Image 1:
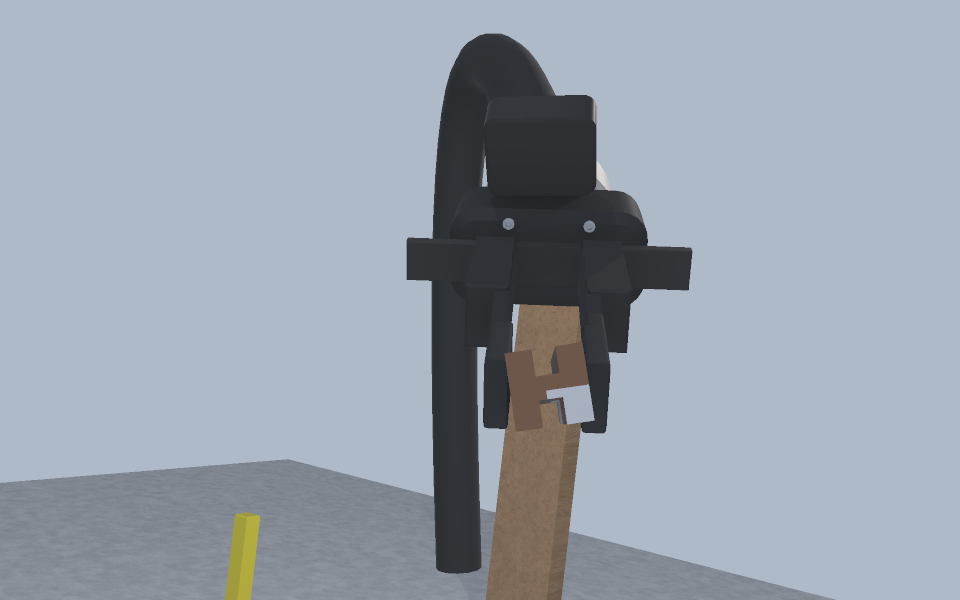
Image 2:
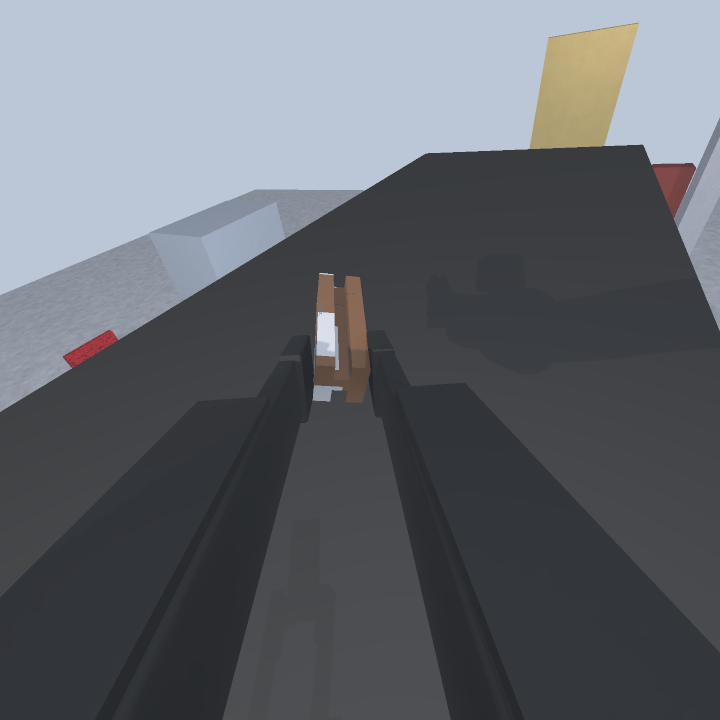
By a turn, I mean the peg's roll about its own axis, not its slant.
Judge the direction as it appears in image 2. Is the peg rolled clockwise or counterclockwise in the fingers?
Clockwise
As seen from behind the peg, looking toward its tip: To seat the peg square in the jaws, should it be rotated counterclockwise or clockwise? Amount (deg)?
Counterclockwise, 11°
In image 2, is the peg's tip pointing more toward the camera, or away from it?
Away
